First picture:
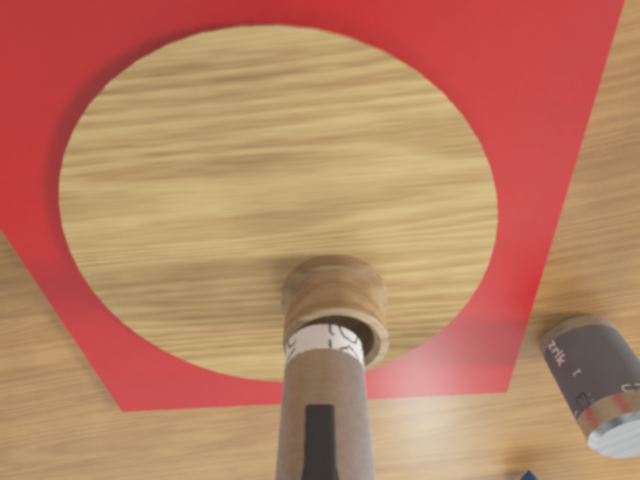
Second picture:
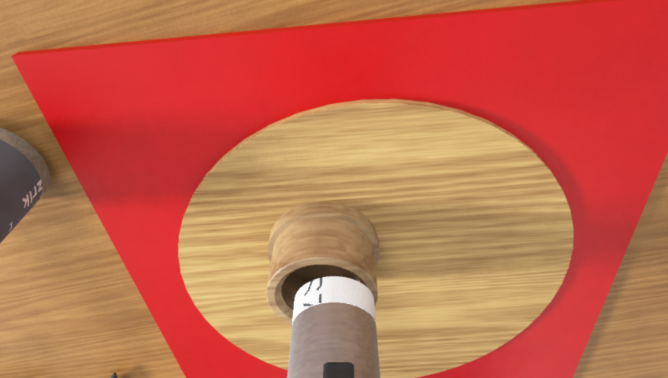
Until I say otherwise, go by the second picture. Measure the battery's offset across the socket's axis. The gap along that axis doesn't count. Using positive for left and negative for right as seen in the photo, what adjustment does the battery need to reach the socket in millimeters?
+4.1 mm
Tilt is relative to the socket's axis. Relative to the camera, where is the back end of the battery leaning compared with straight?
Away from the camera
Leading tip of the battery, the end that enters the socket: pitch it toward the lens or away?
Away
